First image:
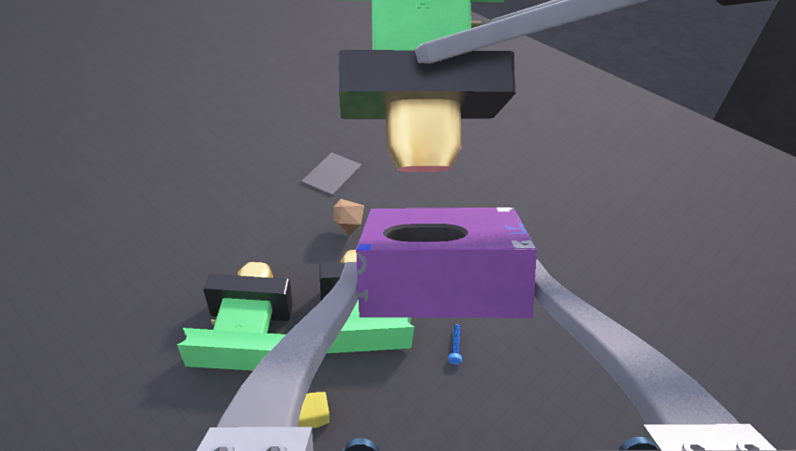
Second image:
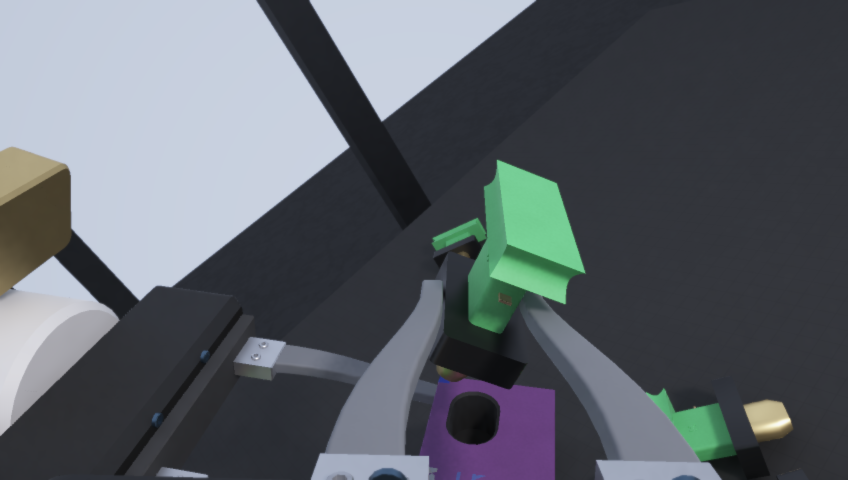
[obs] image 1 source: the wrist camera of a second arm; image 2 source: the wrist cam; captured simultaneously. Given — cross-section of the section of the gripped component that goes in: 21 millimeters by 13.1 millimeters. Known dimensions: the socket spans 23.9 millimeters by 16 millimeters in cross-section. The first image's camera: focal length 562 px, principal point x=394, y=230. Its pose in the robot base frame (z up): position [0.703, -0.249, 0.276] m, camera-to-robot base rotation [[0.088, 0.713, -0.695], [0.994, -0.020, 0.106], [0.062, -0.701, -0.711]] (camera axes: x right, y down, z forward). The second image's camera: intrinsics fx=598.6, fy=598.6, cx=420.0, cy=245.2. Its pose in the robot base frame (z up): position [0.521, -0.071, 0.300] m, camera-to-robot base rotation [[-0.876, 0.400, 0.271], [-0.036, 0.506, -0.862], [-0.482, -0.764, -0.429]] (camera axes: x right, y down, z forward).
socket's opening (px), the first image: x=425, y=232
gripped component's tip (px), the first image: x=424, y=168
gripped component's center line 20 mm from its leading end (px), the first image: x=422, y=98
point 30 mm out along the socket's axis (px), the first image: x=424, y=133
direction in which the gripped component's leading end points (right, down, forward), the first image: [0.02, 1.00, -0.07]
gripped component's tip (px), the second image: x=449, y=365
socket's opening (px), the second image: x=473, y=416
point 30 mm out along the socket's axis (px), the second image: x=476, y=348
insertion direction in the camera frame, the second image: [0.01, 0.88, 0.47]
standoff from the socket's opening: 21 mm
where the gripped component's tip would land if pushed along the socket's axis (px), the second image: x=448, y=413
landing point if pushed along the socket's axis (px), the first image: x=425, y=241

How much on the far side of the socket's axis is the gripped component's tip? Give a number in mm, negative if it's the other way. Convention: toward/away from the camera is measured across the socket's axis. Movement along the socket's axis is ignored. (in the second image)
+1

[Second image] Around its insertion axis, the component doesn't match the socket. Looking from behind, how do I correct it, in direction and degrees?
Clockwise by 8°

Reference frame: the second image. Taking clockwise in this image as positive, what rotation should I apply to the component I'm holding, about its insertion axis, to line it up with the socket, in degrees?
+8°

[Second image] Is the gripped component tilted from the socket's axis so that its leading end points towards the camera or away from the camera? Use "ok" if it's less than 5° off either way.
ok

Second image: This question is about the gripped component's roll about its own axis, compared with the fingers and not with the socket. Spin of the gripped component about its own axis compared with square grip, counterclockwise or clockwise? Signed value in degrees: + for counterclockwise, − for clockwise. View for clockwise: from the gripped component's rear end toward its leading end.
-2

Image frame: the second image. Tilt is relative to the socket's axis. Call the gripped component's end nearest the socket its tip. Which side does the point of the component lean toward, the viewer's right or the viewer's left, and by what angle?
The viewer's left, 22°

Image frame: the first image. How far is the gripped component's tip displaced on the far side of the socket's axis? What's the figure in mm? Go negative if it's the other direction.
-9

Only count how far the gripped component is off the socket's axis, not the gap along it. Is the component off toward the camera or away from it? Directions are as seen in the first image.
toward
